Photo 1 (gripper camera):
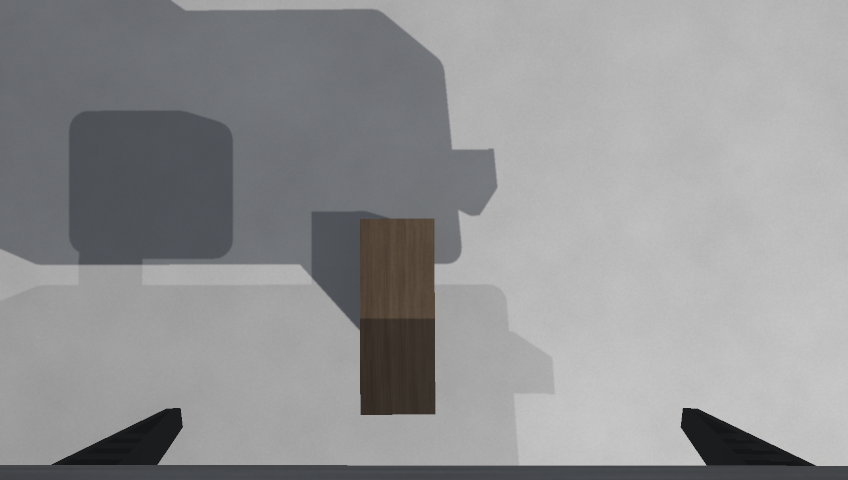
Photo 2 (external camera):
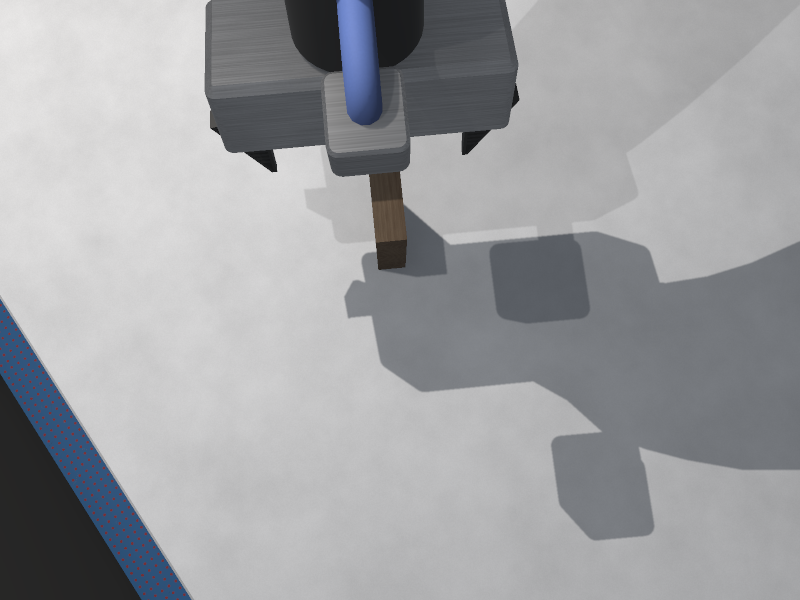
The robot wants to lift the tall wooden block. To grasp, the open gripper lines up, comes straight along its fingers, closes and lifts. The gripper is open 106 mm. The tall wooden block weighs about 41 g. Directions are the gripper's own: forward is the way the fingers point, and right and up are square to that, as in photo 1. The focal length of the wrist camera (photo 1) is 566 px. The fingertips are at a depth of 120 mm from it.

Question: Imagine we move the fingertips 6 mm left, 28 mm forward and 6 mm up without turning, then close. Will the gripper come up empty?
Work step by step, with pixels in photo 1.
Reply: Open fingertips: [201, 339] and [612, 338]
Their height above the table: 69 mm
Way in: clear.
The fingers overlap it by 6 mm from their tips.
Width at the pads: 18 mm
Once gripped, the pads press on it head-on.
Weight: about 41 g
Center of mass: [404, 302]
The pads can hold that.
Answer: No
